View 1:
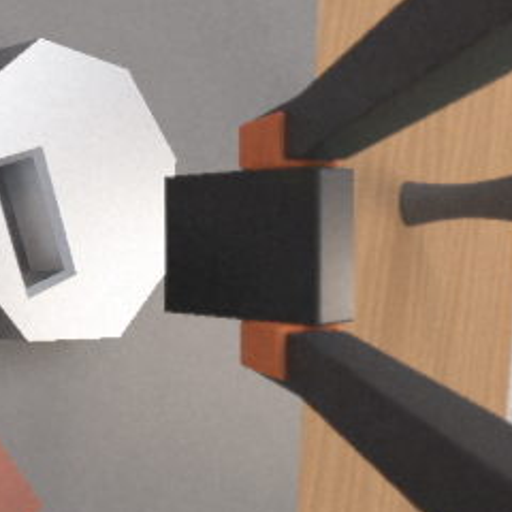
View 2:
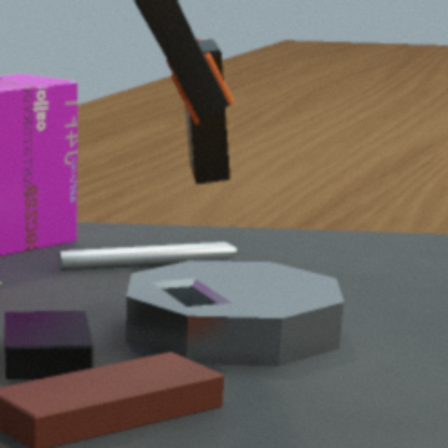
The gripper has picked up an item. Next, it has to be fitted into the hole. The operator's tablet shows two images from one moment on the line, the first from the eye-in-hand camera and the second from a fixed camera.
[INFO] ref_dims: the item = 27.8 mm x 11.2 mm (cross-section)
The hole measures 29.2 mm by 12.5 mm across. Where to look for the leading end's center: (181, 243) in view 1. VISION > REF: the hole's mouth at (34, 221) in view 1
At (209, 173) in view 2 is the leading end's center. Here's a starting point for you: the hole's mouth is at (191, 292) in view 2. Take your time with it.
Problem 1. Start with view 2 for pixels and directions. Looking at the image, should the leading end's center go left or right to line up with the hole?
left

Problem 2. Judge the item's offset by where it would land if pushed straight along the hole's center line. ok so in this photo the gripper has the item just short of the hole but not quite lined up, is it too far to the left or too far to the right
too far to the right

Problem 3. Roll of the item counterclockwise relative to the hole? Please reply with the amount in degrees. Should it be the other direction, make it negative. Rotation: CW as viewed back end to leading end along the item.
-18

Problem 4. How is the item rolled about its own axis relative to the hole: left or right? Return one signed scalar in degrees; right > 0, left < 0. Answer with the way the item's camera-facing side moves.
-18

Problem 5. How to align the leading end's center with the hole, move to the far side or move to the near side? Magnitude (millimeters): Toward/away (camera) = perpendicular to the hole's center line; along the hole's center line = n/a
far side, 6.0 mm

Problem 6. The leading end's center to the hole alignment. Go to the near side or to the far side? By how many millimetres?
far side, 6.0 mm

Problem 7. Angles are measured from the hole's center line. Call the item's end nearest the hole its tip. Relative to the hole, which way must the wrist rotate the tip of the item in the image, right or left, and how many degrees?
Left, 7 degrees

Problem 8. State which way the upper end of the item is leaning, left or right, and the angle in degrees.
Left, 7 degrees
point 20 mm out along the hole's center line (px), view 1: (95, 217)
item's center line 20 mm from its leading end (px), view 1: (252, 244)
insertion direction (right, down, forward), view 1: [-0.83, 0.03, 0.56]
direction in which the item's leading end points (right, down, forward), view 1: [-0.75, 0.00, 0.66]
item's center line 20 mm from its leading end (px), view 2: (204, 111)
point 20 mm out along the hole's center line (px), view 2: (193, 234)
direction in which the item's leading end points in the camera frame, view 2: [0.14, 0.90, 0.42]
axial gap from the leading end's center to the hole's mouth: 41.5 mm
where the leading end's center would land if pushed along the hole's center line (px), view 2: (203, 297)
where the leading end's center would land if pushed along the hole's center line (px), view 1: (48, 248)

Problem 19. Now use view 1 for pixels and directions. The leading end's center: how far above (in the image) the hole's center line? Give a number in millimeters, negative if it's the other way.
-6.4
